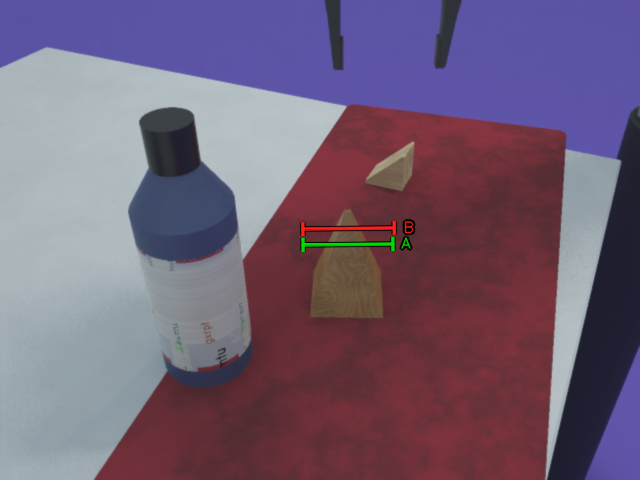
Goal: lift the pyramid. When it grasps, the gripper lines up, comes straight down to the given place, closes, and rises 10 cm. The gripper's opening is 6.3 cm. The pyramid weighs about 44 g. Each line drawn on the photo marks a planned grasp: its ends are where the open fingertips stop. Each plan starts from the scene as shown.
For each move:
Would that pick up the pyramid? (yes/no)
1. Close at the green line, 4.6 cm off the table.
yes
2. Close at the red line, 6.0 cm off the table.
yes
